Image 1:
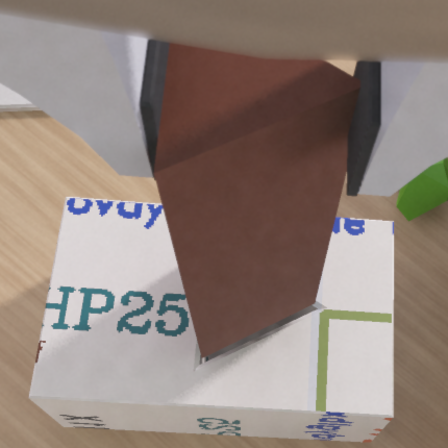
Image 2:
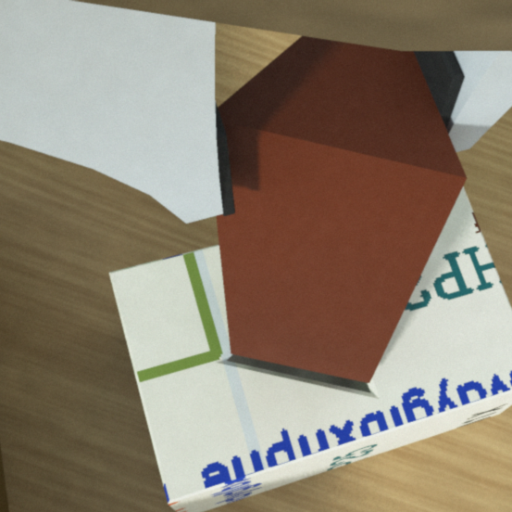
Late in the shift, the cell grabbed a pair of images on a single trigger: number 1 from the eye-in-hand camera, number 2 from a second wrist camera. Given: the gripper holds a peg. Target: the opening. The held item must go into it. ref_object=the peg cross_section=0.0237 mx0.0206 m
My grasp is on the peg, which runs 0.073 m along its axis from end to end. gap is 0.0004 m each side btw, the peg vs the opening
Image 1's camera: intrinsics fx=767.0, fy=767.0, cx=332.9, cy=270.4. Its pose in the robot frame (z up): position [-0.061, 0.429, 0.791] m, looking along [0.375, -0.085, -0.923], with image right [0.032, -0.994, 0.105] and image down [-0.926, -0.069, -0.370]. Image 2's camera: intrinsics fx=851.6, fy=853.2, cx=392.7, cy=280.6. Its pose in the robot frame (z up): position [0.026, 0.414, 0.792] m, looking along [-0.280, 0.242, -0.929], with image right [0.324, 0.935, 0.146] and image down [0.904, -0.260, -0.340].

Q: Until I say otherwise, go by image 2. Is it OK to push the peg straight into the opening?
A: Yes. It's lined up and straight, so push it straight in.
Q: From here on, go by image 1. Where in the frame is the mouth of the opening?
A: [243, 302]
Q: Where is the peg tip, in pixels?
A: [243, 299]
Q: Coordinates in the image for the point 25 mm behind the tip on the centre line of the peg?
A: [241, 250]
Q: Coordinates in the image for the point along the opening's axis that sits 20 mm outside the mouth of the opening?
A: [243, 263]
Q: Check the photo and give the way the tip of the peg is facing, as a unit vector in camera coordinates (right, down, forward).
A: [-0.10, 0.35, 0.93]
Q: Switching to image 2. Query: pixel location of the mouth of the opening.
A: [308, 335]
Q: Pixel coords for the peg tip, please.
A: [309, 330]
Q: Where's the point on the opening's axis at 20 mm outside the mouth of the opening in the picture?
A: [316, 298]
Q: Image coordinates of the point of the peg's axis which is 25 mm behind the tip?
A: [318, 276]
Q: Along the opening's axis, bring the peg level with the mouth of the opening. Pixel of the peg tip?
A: [308, 334]
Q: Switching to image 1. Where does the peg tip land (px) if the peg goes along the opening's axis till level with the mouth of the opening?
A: [243, 303]
